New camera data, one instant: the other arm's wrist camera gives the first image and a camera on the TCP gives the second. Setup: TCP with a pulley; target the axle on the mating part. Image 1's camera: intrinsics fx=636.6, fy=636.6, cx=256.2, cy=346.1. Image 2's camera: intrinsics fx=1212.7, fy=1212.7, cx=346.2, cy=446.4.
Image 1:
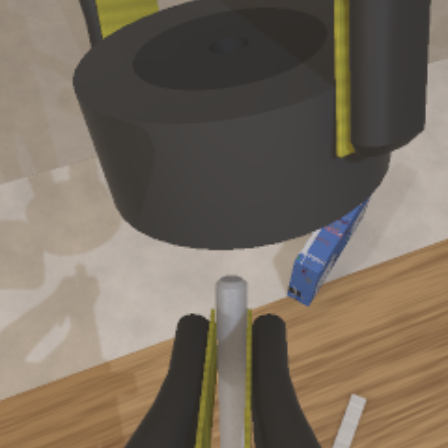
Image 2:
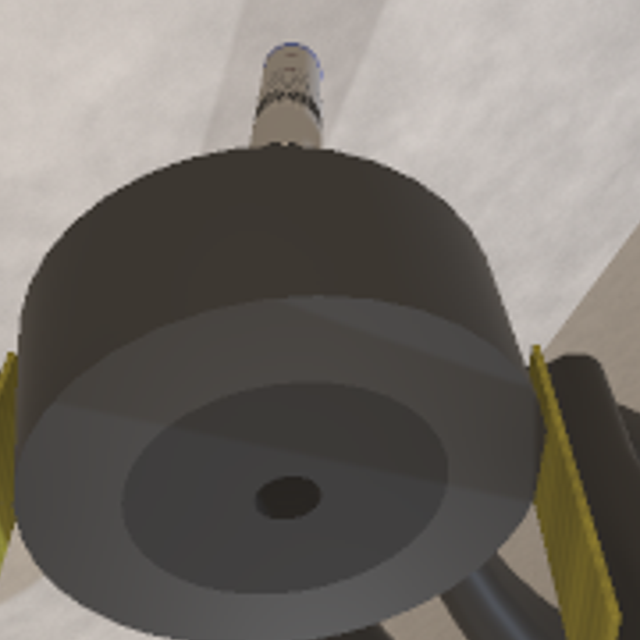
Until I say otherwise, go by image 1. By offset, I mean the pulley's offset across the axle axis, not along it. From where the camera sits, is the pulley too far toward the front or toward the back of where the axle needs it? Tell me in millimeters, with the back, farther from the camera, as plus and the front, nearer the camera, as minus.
+3.9 mm
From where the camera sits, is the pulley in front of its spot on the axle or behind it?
behind
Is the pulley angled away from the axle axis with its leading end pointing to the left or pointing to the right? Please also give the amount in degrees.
Right, 9°
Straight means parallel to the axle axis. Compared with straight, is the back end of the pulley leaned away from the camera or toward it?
Toward the camera
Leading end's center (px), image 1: x=249, y=166
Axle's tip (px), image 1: x=231, y=279
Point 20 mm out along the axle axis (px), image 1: x=229, y=174
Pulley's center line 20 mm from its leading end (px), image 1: x=230, y=57
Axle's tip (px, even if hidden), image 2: x=272, y=317
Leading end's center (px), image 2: x=262, y=343
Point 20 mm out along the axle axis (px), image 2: x=266, y=385
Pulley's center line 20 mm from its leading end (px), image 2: x=285, y=483
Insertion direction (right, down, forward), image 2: [-0.02, -0.47, 0.88]
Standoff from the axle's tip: 20.6 mm
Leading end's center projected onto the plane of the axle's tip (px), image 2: x=269, y=276
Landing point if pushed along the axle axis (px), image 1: x=249, y=272
